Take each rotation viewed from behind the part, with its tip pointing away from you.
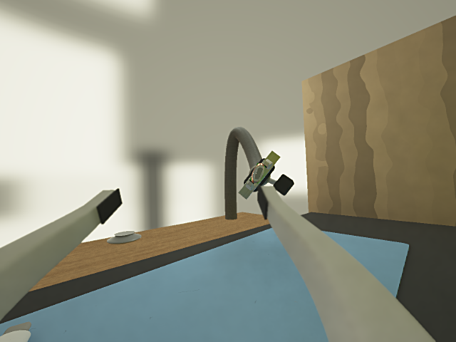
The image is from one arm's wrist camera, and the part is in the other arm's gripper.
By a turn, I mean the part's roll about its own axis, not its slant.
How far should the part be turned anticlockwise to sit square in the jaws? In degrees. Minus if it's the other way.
15
